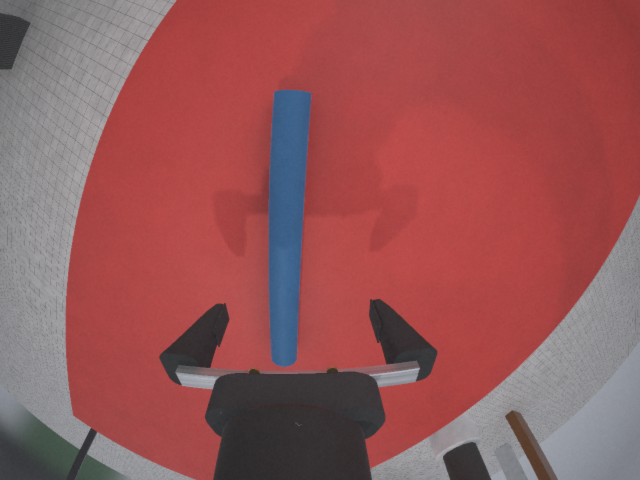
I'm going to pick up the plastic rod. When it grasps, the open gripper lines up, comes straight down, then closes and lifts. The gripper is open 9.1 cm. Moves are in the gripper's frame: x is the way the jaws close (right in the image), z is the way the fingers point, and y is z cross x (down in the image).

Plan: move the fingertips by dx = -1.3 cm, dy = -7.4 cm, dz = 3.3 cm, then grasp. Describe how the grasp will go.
It's held firmly, and lifts cleanly.

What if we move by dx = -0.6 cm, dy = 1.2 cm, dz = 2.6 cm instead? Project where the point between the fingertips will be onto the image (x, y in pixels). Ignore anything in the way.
(290, 303)

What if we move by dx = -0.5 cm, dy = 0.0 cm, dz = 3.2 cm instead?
(291, 285)

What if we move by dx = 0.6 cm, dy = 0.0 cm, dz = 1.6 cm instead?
(306, 296)

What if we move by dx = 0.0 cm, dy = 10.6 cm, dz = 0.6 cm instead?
(306, 399)

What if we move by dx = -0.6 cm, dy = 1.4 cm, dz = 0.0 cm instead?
(289, 327)

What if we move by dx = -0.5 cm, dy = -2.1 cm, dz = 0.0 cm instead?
(287, 282)

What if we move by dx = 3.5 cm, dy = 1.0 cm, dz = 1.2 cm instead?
(350, 310)
